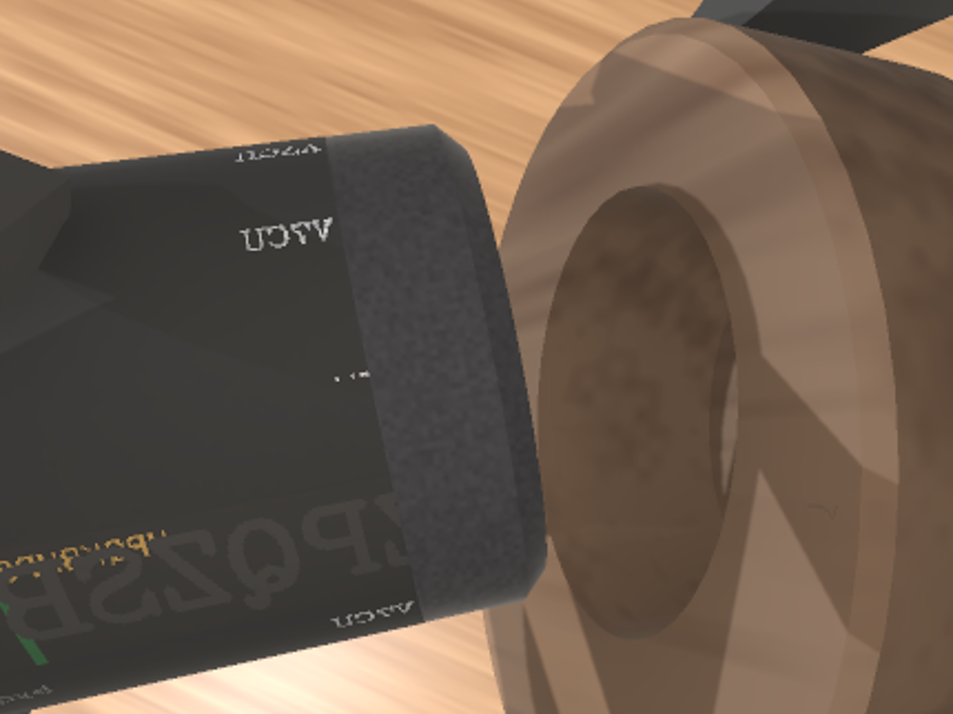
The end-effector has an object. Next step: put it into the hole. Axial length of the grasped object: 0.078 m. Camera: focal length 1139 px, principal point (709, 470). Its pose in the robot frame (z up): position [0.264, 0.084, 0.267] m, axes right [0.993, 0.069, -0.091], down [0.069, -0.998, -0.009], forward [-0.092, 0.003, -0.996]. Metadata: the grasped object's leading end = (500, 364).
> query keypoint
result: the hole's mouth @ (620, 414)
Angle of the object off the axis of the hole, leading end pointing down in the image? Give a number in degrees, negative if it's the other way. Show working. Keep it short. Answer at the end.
Leading end at (500, 364)
30 mm back along its center line: (109, 431)
If it were straight, that would be at (87, 344)
The difference has a component of 87.4 px down in the image
At about 13.76 px/mm, that's 87.4 / 13.76 = 6.4 mm
Its back end leans asin(6.4 / 30) = 12° that way, so its leading end points up in the image
Answer: -12
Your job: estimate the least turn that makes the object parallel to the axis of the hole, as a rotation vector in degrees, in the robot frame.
[-8, 15, -9]
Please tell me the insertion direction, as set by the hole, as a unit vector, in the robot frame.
[0.81, 0.06, -0.58]
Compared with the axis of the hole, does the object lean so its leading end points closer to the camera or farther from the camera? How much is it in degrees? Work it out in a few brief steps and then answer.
If it were straight, the object would be seen about 70° from end-on
It's seen about 85° from end-on
Its back end leans 85 - 70 = 15° farther from the camera, so its leading end points closer to the camera
Answer: closer, 15°
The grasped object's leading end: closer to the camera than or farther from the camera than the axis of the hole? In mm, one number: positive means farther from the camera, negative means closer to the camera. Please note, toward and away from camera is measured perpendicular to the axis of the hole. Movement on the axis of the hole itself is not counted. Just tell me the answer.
-2.3
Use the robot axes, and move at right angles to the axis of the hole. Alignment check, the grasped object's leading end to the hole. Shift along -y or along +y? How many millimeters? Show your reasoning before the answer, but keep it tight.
Move down in the image ≈ 3.9 mm, along [0.03, -1.00, -0.07]
Move farther from the camera ≈ 2.3 mm, along [-0.58, 0.04, -0.81]
y: 3.9 × -1.0 + 2.3 × 0.04 = -3.8 mm
Answer: -y, 3.8 mm
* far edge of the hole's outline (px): (537, 408)
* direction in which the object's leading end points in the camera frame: [0.95, -0.19, 0.24]
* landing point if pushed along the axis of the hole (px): (633, 370)
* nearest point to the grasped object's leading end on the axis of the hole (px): (490, 411)
